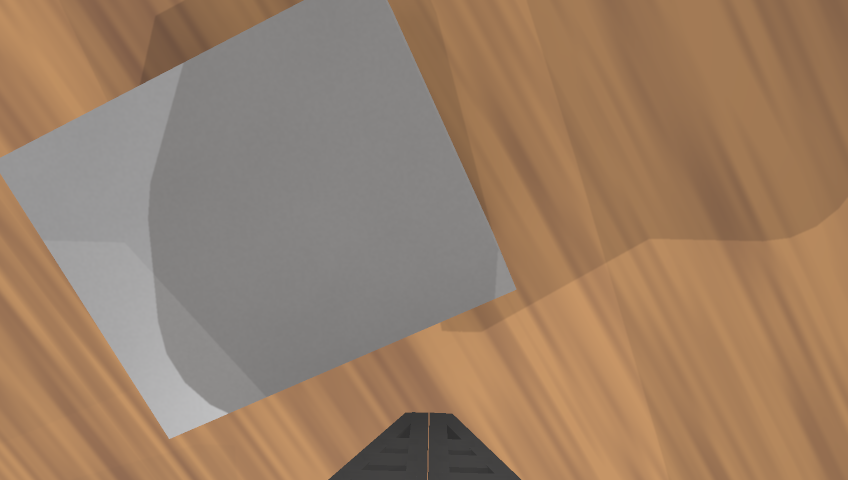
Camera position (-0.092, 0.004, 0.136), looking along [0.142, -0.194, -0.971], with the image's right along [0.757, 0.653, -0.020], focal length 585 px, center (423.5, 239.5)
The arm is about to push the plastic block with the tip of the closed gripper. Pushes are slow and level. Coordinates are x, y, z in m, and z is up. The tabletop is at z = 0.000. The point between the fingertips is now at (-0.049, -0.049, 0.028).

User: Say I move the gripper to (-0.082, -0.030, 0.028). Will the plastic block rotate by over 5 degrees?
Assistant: Yes.

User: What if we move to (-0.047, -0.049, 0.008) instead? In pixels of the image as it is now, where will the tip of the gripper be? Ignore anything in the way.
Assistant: (436, 392)

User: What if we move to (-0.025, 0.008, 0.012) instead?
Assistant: (681, 285)

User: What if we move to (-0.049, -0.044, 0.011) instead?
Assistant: (442, 380)

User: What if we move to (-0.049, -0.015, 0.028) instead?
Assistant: (542, 318)
